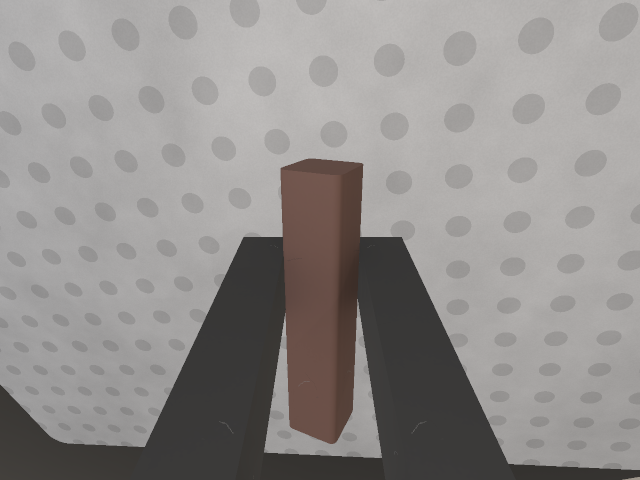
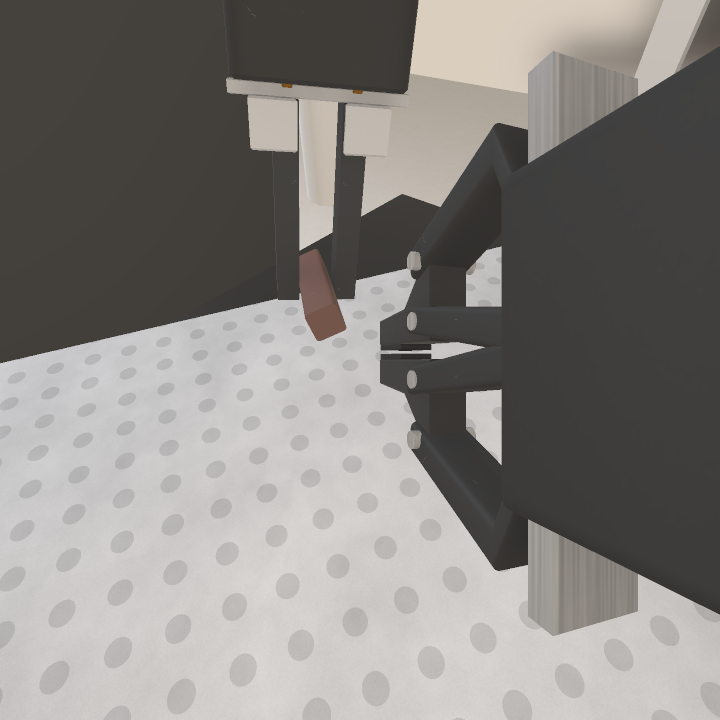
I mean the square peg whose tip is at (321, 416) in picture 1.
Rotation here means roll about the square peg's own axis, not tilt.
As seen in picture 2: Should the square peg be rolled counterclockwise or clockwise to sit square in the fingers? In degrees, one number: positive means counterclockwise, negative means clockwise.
-26
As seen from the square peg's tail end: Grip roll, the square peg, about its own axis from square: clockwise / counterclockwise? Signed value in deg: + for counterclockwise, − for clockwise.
-26
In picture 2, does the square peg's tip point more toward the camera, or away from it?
toward
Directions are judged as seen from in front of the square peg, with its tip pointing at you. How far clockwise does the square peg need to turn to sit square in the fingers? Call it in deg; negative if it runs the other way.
26
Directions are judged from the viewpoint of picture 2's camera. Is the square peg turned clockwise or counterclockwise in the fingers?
counterclockwise
